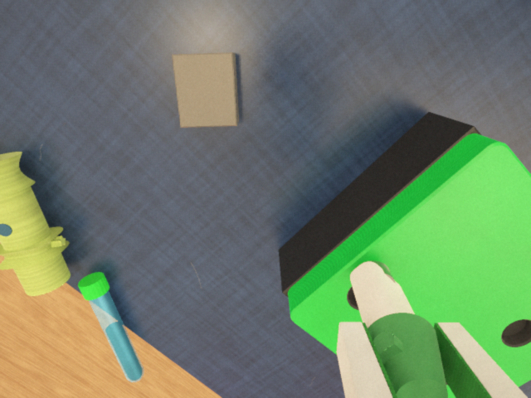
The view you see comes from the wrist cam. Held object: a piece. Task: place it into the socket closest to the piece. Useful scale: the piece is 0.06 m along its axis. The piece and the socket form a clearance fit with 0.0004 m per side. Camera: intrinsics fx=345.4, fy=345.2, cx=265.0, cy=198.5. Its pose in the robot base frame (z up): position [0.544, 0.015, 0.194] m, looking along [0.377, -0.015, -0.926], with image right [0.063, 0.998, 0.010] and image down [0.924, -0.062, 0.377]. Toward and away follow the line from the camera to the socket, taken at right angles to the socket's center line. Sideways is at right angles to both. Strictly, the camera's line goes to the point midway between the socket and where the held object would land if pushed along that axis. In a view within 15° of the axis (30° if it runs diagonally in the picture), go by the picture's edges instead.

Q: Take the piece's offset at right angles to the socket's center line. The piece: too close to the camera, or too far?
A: Too close
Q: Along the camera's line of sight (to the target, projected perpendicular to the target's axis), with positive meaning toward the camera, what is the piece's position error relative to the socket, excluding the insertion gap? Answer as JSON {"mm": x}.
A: {"mm": 11.1}
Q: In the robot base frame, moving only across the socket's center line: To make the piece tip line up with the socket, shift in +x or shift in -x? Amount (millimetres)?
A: +x, 12.7 mm
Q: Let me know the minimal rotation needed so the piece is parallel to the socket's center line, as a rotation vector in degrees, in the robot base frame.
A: [-4, 1, 0]
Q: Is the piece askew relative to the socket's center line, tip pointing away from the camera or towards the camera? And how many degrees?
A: away, 3 degrees
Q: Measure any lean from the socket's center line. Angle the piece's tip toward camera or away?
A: toward
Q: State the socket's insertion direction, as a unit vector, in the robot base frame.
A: [0.00, 0.00, -1.00]
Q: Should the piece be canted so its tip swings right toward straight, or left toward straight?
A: Left
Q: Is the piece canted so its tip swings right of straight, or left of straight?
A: Right
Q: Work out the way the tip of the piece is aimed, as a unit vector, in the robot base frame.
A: [0.02, 0.07, -1.00]
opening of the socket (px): (365, 295)
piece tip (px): (372, 274)
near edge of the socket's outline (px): (359, 282)
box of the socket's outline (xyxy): [348, 281, 383, 309]
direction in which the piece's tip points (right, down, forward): [0.06, -0.36, 0.93]
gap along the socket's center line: 2.2 mm
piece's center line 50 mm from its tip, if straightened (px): (420, 369)
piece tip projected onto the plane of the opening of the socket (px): (370, 272)
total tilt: 4 degrees
